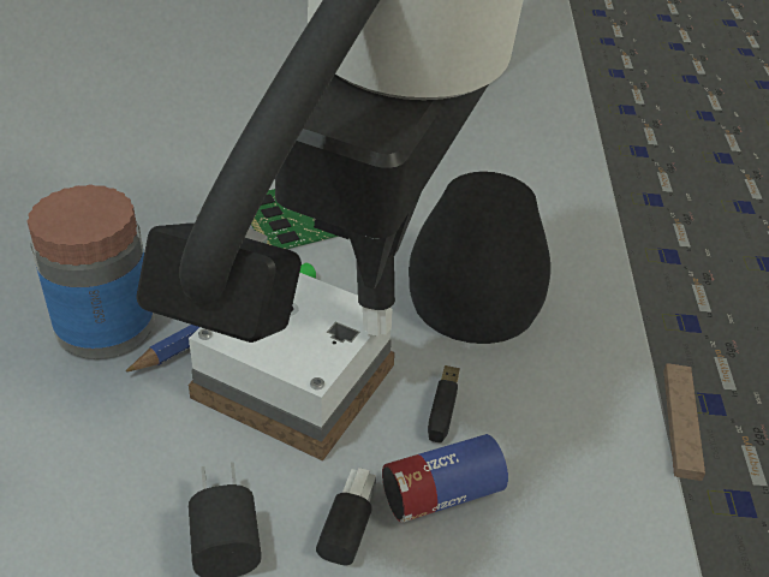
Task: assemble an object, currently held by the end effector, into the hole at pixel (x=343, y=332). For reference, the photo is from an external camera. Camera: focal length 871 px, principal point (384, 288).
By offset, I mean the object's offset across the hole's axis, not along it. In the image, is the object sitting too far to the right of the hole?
Yes
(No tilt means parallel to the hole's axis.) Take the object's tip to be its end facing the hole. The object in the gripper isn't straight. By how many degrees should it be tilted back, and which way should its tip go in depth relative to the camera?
10°, tip away from the camera
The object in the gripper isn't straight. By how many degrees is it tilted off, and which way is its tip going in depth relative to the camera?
10°, tip toward the camera
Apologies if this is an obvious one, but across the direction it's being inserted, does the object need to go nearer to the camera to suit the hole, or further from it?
further
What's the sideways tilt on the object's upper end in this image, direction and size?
Left, 4°
